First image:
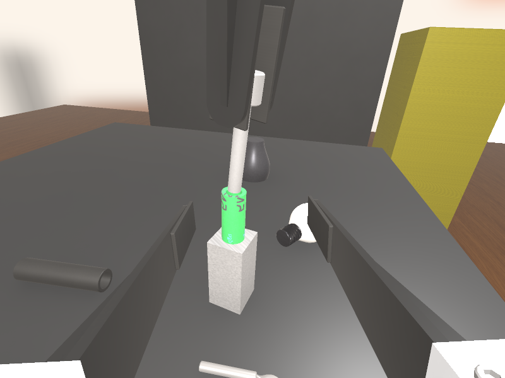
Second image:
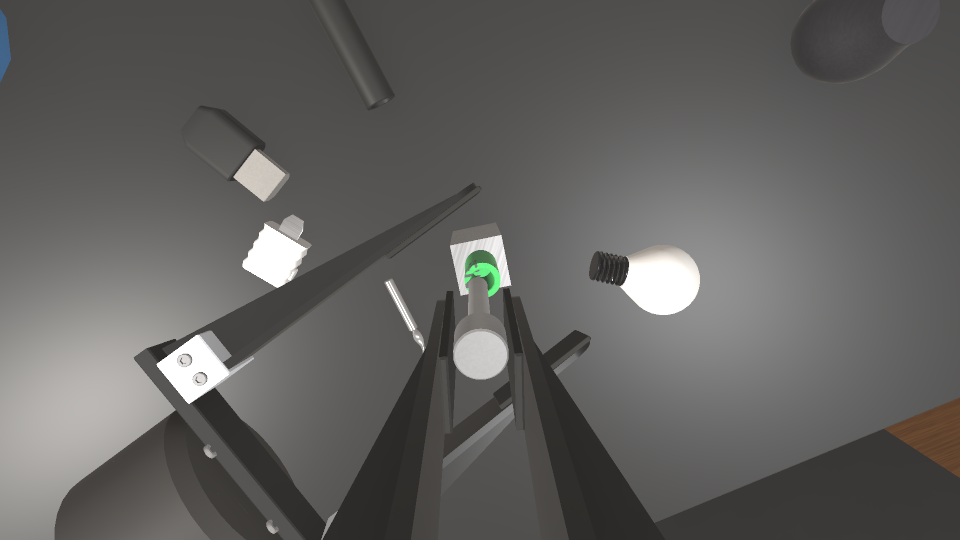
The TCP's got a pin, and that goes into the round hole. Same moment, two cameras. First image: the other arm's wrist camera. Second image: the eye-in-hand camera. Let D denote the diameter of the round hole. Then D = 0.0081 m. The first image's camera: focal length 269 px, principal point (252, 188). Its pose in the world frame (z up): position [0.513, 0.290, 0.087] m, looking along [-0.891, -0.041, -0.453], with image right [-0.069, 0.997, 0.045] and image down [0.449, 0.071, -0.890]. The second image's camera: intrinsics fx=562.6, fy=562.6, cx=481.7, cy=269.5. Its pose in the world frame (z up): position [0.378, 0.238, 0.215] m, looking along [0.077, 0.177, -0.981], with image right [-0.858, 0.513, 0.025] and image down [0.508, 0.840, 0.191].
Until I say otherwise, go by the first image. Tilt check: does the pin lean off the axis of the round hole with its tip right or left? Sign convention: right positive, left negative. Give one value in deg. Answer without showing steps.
-5
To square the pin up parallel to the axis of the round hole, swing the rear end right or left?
Left
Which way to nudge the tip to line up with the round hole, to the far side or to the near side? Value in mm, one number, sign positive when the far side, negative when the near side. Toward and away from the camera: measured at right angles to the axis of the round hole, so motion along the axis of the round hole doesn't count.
2
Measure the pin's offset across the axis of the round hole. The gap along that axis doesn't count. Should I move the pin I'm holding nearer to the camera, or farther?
I should move it farther.
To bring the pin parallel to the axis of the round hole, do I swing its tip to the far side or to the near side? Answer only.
Near side
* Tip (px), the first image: (234, 189)
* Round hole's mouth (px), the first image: (233, 191)
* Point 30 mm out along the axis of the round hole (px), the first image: (234, 132)
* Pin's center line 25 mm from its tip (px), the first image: (239, 141)
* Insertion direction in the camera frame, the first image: [-0.05, 0.89, 0.45]
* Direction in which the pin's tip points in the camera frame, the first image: [-0.13, 0.85, 0.50]
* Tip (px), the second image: (477, 286)
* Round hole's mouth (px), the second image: (482, 280)
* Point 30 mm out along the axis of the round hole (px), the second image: (485, 301)
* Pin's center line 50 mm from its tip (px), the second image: (480, 348)
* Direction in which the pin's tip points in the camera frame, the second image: [-0.02, -0.29, 0.96]
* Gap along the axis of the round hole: 2 mm
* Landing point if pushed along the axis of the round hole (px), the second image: (477, 284)
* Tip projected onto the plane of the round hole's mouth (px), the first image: (234, 193)
